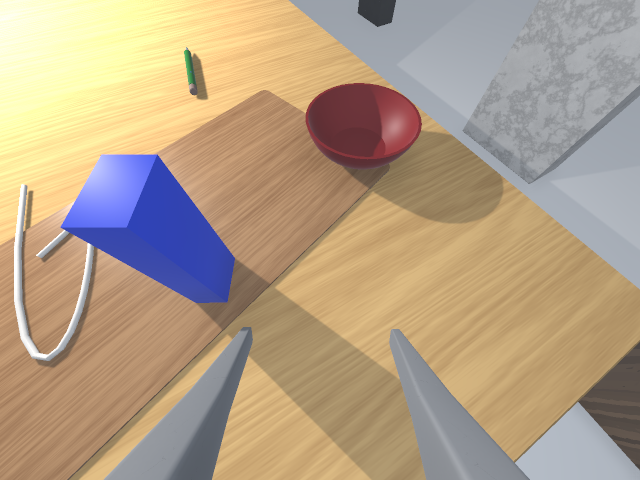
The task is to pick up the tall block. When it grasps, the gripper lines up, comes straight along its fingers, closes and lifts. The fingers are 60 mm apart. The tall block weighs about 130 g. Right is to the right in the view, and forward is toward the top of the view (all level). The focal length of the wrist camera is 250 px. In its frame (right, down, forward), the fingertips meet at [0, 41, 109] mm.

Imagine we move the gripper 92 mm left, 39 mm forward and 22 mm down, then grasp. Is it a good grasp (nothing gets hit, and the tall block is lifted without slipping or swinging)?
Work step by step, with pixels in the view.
Open fingertips: [113, 269] and [215, 270]
Their height above the table: 75 mm
Way in: clear.
The fingers overlap it by 5 mm from their tips.
Width at the pads: 26 mm
Once gripped, the pads press on it head-on.
Weight: about 130 g
Center of mass: [181, 248]
The pads can hold that.
Answer: Yes.

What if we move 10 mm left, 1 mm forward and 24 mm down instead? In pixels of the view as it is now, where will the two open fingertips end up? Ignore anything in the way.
[244, 336] and [359, 338]

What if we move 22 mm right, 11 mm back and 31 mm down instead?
[306, 363] and [420, 365]
